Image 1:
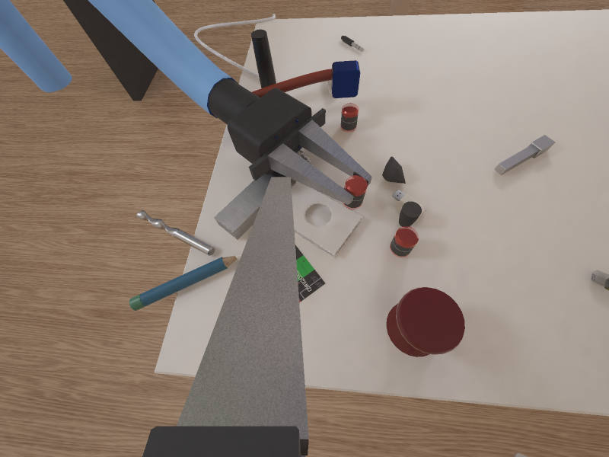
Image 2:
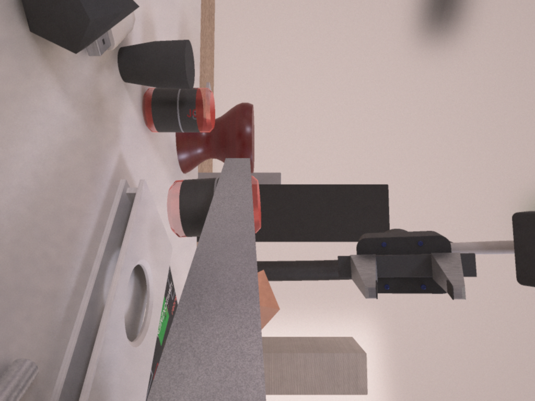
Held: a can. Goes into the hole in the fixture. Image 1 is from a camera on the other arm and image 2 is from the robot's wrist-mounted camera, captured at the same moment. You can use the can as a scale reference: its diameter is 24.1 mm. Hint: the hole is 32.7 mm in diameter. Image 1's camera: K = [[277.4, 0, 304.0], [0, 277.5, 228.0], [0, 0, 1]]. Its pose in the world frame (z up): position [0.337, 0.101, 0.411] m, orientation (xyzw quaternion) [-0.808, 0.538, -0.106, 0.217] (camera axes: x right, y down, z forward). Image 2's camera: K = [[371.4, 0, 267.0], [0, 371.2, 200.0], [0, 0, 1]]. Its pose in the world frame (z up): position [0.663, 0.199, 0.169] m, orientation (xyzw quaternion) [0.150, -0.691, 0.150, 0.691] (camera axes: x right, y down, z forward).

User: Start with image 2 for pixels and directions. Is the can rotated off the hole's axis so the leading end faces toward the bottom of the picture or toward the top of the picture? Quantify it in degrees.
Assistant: Down, 3°
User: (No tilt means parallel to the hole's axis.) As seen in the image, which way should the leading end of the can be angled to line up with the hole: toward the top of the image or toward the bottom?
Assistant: top
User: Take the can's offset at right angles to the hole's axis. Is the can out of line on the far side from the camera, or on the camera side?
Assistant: On the camera side, 11 mm.
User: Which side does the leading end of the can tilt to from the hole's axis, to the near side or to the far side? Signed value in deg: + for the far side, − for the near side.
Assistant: 2
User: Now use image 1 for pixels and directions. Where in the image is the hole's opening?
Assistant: x=318, y=214
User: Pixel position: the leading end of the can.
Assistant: x=351, y=202
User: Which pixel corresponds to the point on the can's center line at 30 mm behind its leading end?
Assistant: x=355, y=186
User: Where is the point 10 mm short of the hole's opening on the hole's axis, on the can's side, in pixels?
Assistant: x=318, y=209
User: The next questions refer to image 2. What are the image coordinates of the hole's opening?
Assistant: x=140, y=302
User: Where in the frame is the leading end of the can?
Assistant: x=174, y=209
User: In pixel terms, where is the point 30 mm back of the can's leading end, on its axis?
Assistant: x=245, y=204
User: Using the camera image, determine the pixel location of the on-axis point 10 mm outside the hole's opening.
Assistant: x=163, y=302
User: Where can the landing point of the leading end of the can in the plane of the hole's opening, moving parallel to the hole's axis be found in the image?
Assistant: x=136, y=209
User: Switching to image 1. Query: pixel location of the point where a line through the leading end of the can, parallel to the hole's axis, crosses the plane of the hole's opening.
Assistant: x=350, y=209
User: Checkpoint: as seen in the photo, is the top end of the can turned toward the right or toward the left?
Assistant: right
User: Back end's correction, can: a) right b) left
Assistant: b
